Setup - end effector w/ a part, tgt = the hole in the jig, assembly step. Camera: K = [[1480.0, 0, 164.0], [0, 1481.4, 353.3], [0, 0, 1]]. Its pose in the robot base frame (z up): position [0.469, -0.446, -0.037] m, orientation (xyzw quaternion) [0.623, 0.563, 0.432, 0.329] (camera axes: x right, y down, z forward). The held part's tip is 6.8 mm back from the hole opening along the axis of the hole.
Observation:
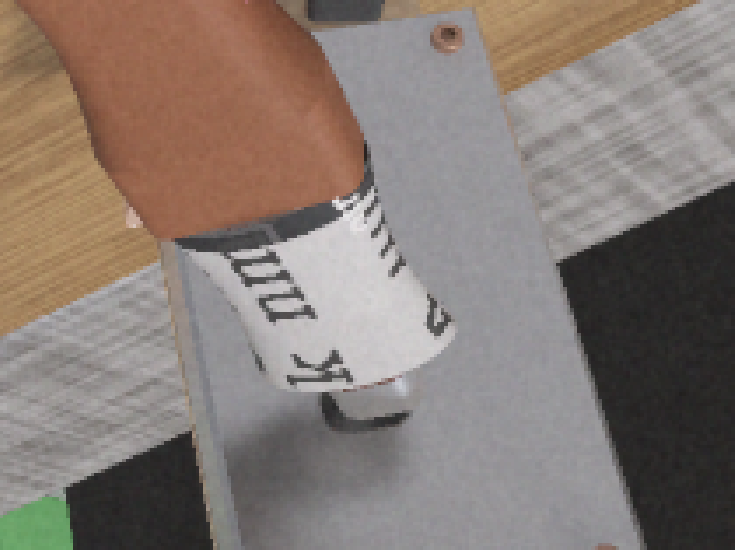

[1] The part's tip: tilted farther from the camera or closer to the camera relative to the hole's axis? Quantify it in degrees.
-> closer, 2°
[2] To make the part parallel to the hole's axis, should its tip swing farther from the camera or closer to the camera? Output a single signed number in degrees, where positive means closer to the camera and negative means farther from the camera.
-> -2
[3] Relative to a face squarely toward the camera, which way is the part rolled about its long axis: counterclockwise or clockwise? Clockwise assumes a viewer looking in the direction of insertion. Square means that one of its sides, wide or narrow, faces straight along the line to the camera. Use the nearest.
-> clockwise
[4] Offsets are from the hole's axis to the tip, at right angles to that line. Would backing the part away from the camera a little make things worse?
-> No
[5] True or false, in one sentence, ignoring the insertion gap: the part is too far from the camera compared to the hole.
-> False, it is not too far from the camera.
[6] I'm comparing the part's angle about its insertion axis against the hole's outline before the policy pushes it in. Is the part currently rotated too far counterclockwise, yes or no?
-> No.
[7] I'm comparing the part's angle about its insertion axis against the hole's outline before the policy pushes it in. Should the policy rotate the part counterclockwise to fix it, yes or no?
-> Yes.
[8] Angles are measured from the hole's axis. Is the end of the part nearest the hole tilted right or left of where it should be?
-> right
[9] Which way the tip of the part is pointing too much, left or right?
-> It points too much to the right.
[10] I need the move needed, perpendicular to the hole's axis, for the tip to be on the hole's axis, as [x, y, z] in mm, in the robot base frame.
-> [0.0, -0.8, -2.1]
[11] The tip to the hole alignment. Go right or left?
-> left
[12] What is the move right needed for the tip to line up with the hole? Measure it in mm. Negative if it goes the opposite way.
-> -2
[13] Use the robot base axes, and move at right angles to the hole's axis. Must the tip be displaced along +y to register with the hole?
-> no
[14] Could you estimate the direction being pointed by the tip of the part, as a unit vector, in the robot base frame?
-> [0.89, 0.39, 0.23]
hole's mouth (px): (366, 400)
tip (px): (383, 392)
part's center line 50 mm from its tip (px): (212, 112)
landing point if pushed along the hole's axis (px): (376, 414)
